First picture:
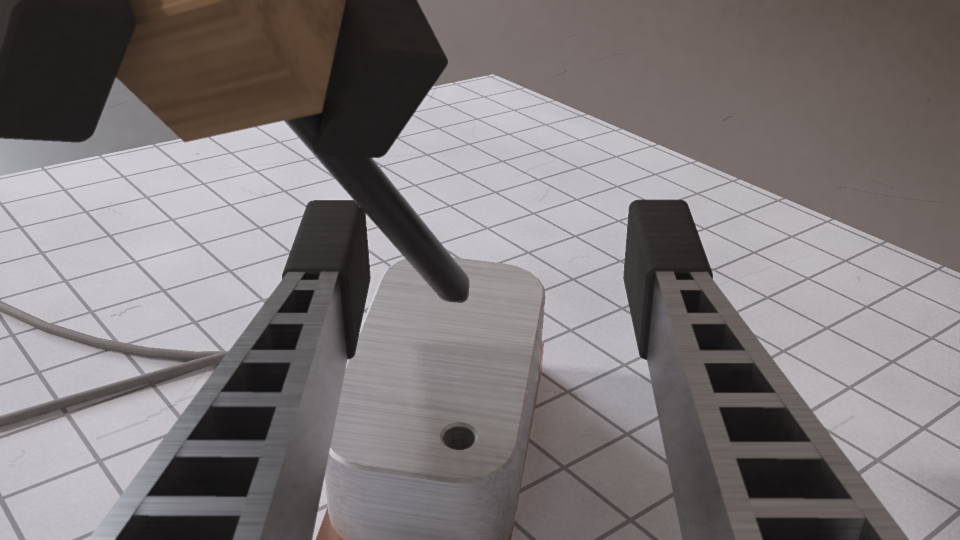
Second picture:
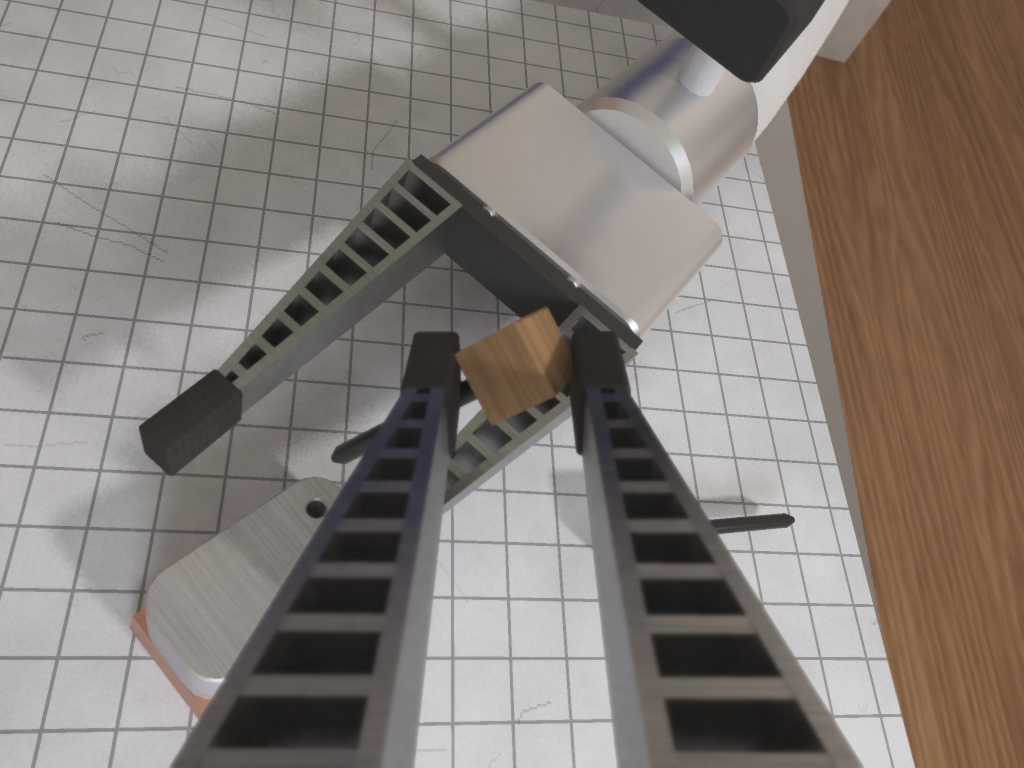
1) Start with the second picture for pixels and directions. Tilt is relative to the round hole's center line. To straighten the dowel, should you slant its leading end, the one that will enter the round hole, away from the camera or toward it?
away
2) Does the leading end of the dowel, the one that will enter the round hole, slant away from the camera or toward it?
toward
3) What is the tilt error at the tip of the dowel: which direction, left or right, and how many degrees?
Left, 31°
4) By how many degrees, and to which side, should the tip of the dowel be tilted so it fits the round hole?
31° to the right
